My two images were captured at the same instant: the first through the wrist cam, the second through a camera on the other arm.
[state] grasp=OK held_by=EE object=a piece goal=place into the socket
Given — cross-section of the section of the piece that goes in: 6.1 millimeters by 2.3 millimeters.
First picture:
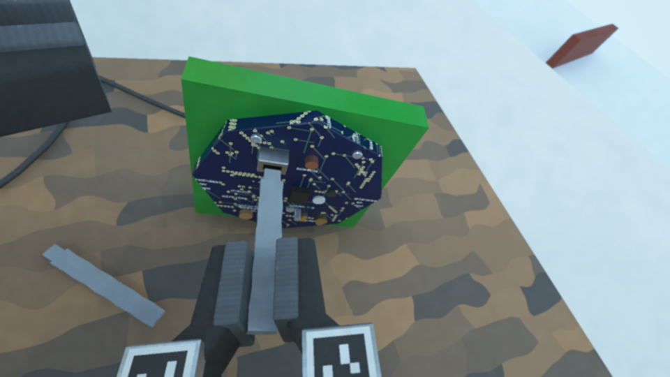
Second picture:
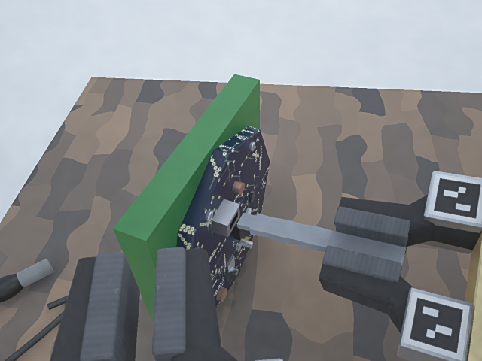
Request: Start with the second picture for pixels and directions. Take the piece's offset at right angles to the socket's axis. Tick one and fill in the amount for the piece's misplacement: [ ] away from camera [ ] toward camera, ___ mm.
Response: Toward camera, 1.3 mm

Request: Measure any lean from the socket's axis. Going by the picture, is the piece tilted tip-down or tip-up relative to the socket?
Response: tip-down

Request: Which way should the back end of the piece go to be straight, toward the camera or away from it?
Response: Away from the camera, by 7°.

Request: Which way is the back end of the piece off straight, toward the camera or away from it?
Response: Toward the camera, by 7°.

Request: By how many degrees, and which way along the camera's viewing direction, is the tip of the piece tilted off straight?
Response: 7° away from the camera

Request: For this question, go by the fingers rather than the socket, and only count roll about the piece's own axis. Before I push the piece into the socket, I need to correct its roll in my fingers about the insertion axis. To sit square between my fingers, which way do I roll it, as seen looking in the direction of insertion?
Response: Counterclockwise

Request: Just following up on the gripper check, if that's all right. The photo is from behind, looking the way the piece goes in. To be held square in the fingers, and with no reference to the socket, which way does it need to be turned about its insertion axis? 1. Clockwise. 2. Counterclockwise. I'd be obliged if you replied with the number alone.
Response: 2

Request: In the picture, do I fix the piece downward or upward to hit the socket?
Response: Fix it downward in the picture.
